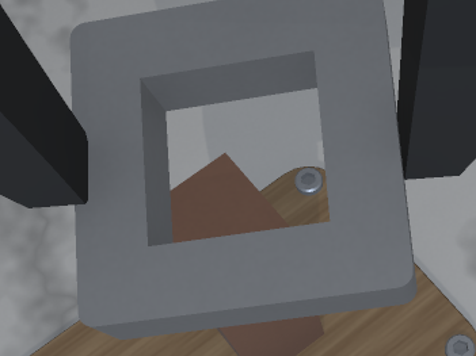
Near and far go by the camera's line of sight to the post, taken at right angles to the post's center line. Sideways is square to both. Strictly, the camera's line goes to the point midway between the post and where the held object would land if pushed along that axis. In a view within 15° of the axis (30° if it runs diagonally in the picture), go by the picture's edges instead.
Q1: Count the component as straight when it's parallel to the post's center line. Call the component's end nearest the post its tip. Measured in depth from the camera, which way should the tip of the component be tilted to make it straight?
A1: Toward the camera
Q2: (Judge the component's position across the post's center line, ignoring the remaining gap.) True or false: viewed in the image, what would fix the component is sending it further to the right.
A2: False
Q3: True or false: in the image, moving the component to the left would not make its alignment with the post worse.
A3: True
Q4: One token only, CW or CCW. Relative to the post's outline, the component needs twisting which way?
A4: CCW
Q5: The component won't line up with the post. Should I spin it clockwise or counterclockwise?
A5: Spin it 34° counterclockwise.
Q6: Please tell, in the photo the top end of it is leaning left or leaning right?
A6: left
